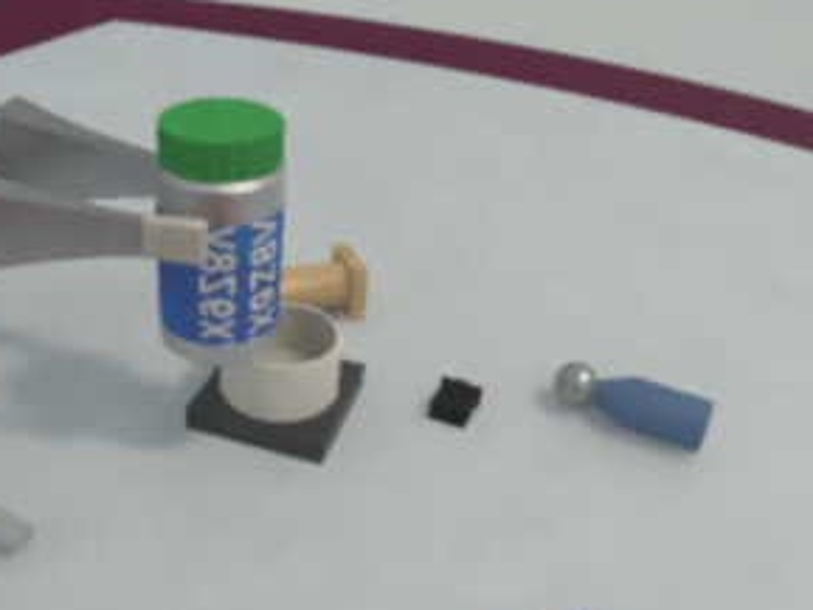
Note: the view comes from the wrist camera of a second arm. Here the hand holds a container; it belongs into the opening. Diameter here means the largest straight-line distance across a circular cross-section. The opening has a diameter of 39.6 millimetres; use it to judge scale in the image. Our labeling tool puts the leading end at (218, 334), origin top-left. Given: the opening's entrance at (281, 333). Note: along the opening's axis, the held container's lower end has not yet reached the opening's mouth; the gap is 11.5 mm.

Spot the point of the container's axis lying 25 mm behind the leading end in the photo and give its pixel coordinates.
(219, 268)
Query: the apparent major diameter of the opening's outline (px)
112
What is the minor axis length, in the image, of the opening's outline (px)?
61
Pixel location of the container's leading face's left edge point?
(166, 332)
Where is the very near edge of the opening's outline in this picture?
(282, 365)
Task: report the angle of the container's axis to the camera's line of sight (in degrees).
54
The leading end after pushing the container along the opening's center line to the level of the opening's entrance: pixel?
(218, 363)
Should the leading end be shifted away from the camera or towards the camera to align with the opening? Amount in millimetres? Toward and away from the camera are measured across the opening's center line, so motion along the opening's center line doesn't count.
18.9 mm away
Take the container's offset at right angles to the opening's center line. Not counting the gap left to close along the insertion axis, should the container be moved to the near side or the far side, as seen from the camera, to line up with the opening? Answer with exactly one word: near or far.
far
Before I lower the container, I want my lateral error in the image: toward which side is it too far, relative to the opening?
The left.
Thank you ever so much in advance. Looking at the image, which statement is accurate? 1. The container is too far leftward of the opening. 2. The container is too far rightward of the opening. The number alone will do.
1
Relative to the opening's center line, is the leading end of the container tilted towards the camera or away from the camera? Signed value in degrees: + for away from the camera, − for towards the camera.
3
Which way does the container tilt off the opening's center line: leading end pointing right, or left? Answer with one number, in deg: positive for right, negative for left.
-1
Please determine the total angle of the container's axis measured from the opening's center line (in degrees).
3
